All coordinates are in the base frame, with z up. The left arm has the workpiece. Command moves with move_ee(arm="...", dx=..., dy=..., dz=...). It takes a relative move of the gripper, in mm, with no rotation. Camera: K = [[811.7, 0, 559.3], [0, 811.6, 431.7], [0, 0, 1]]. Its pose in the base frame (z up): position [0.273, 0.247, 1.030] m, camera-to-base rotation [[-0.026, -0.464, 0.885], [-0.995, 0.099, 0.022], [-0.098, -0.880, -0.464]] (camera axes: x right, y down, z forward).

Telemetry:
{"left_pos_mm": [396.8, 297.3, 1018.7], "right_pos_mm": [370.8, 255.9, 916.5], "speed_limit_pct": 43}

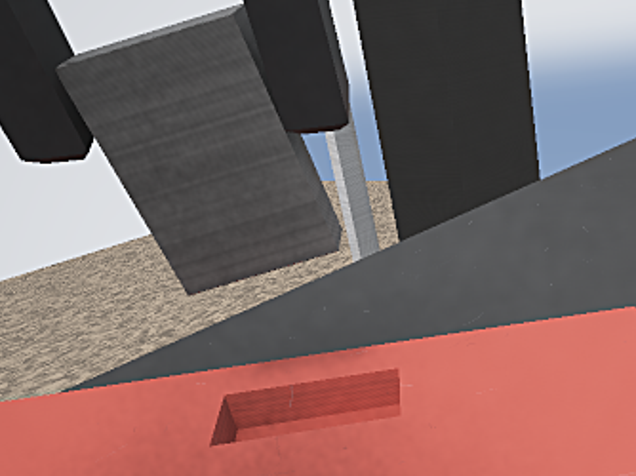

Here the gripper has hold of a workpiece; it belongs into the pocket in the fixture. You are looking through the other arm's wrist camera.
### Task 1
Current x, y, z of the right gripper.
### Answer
[370.8, 255.9, 916.5]
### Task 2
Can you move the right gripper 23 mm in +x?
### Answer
move_ee(arm="right", dx=23.0, dy=0.0, dz=0.0)
